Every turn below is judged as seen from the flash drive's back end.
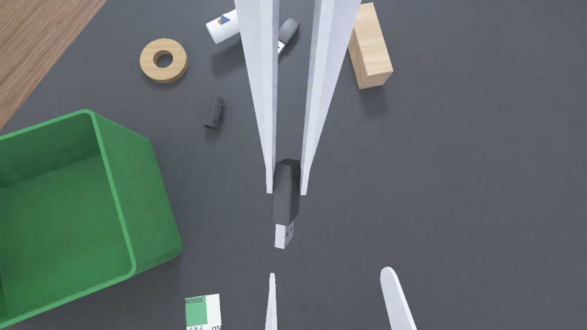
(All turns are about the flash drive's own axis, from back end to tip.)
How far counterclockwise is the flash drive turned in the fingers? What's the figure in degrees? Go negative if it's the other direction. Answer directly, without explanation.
-19
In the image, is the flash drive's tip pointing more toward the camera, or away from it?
away
